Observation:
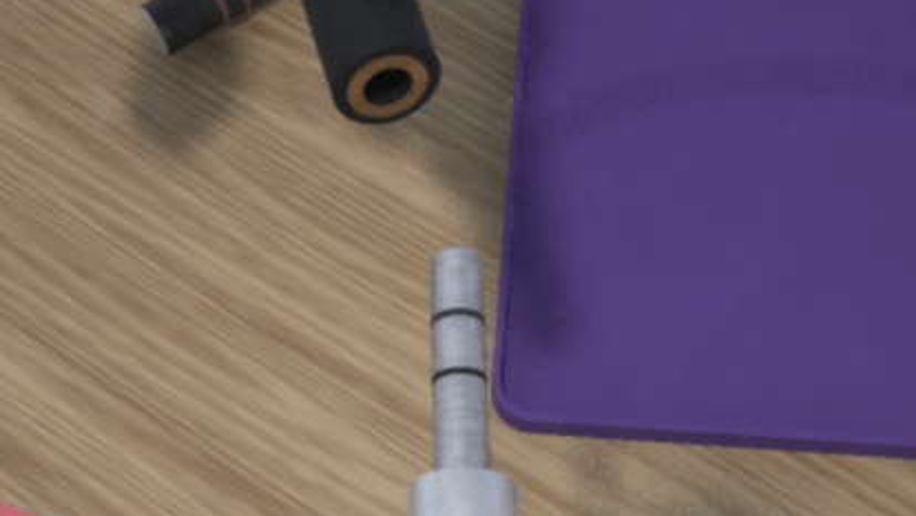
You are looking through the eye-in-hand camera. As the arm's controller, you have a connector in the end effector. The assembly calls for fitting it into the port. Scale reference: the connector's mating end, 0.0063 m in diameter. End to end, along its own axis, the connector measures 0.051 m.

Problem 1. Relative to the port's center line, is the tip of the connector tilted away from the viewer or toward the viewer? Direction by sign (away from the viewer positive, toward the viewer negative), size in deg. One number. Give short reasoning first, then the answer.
If it were straight, the connector would be seen about 59° from end-on
It's seen about 56° from end-on
Its rear end leans 59 - 56 = 3° toward the viewer, so its tip points away from the viewer
=> 3
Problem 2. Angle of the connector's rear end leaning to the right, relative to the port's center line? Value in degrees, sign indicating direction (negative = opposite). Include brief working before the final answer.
Tip at [456, 256]
30 mm back along its center line: [462, 489]
If it were straight, that would be at [534, 479]
The difference has a component of 70.7 px to the left
At about 9.1 px/mm, that's 70.7 / 9.1 = 7.8 mm
Its rear end leans asin(7.8 / 30) = 15° that way, so its tip points to the right
=> -15
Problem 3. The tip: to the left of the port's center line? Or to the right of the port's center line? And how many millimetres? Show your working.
Tip at [456, 256], port at [387, 86]
Gap along the axis ≈ 27.2 mm
Pushed straight in, it lands at [395, 81]
Its miss has a component of 9.1 px to the right
Scale that way ≈ 7.85 px/mm
Offset = 9.1 / 7.85 = 1.2 mm
=> right, 1.2 mm
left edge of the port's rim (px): [363, 96]
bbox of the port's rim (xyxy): [362, 67, 413, 105]
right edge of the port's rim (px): [412, 77]
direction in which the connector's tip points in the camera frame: [-0.01, -0.93, 0.36]
